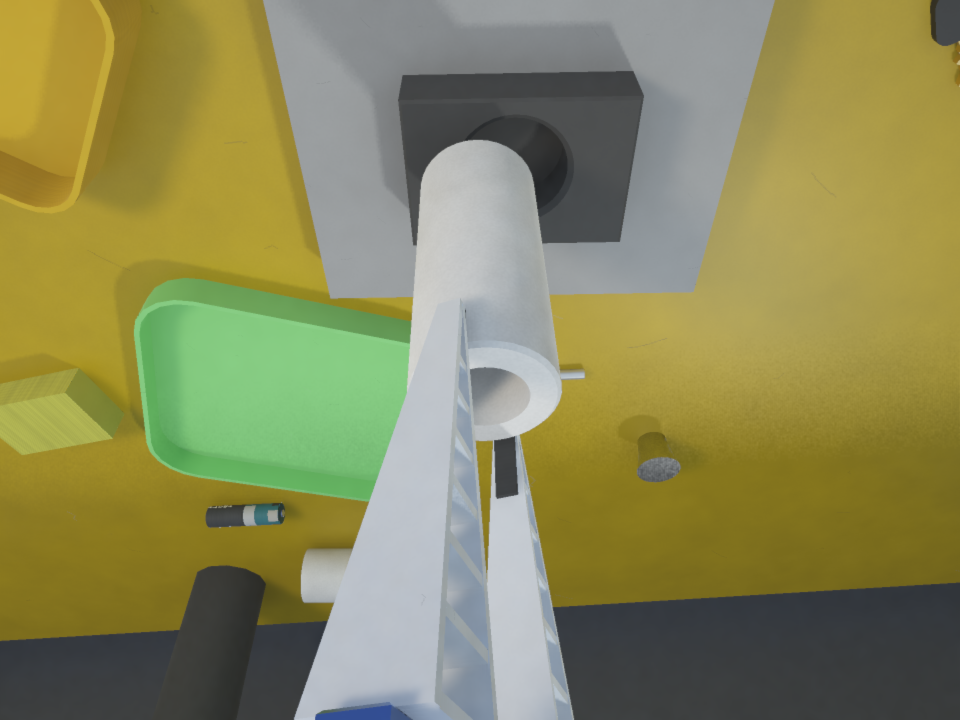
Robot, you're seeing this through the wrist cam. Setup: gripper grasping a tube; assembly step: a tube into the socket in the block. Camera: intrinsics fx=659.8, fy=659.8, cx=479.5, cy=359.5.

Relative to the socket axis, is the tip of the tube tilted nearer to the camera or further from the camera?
Nearer
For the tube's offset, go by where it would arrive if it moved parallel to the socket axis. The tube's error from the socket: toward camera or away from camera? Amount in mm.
Toward camera, 1.8 mm.
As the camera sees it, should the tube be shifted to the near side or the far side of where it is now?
the far side
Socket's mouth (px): (514, 172)
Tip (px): (477, 191)
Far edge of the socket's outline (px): (515, 218)
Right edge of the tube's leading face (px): (533, 188)
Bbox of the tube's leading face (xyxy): [421, 140, 533, 237]
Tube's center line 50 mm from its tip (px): (480, 291)
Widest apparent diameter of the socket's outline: 109 px
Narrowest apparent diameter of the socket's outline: 97 px
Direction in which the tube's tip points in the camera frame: [-0.02, -0.73, 0.68]
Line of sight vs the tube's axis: 33 degrees
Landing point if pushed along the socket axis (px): (477, 170)
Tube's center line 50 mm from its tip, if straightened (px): (478, 286)
